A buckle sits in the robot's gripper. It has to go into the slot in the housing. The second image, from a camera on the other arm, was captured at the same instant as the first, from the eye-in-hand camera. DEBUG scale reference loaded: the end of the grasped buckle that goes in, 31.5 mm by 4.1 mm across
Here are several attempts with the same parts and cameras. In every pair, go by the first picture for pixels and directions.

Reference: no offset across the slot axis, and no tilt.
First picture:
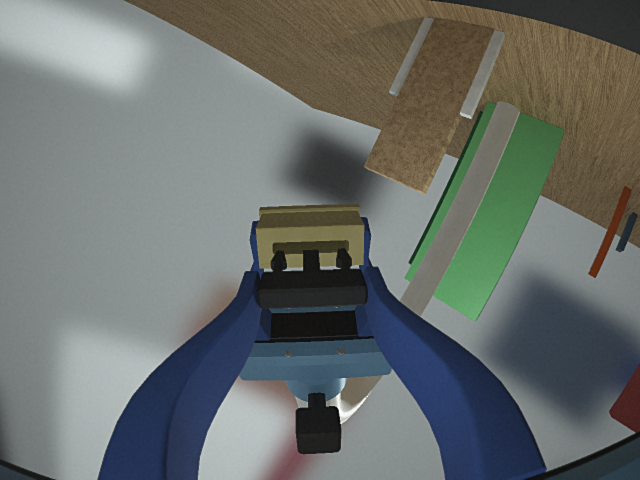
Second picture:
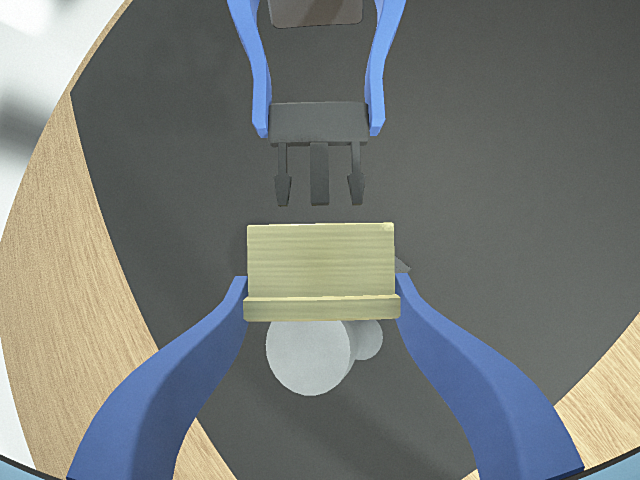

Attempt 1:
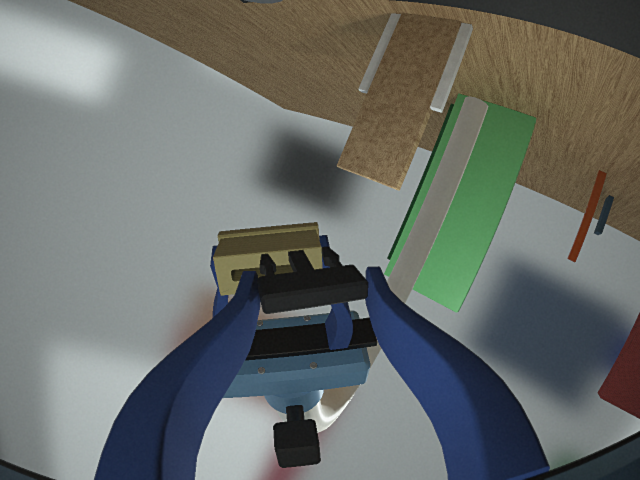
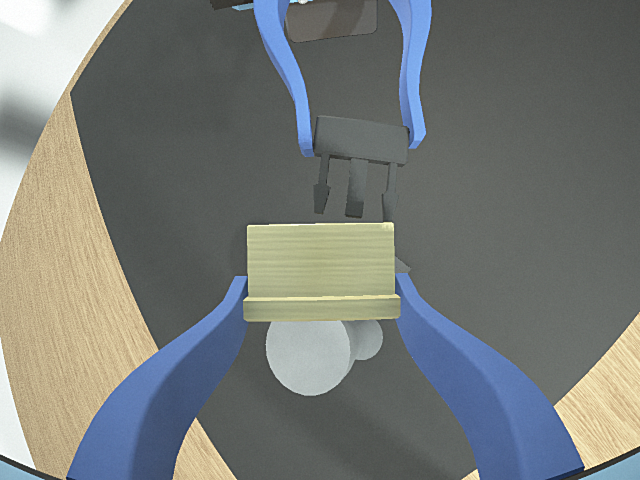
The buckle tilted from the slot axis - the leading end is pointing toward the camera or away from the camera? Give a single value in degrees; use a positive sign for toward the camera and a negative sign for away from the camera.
0

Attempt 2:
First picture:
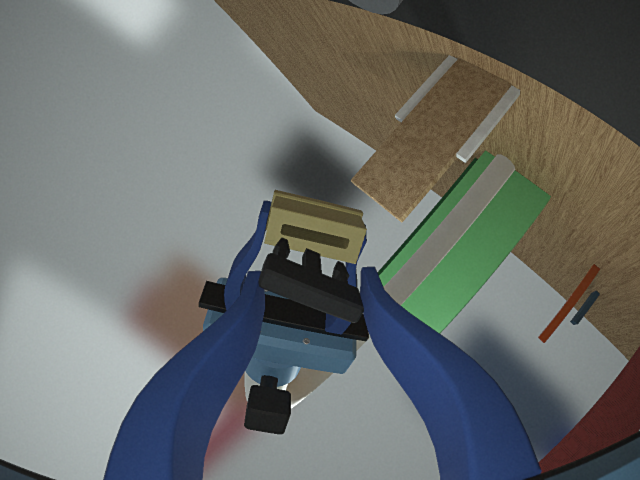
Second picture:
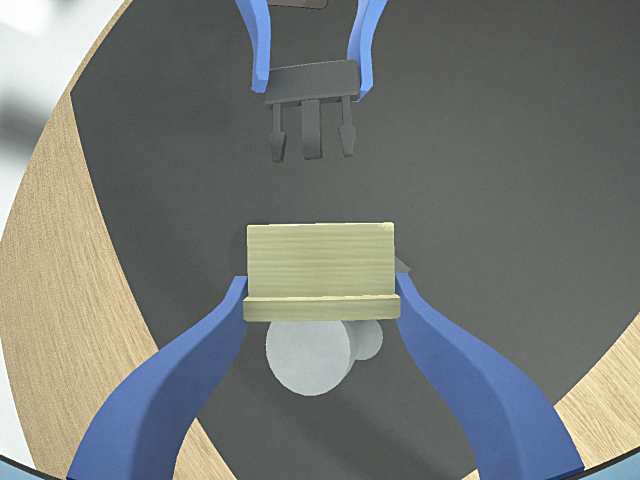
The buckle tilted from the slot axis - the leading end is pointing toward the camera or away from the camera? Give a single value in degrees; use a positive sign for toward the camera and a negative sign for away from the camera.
0
